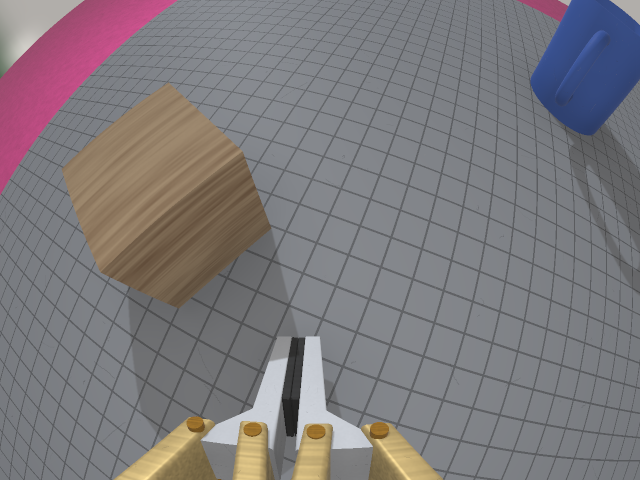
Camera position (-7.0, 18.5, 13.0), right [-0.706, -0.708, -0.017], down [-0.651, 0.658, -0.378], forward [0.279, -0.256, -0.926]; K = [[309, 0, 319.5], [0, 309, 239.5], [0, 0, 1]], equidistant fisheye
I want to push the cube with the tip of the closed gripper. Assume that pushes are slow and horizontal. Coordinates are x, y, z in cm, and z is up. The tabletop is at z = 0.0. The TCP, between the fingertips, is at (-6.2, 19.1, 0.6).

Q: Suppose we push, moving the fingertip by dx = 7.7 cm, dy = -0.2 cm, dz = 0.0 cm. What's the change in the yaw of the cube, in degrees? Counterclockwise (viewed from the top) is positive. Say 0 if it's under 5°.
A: 0
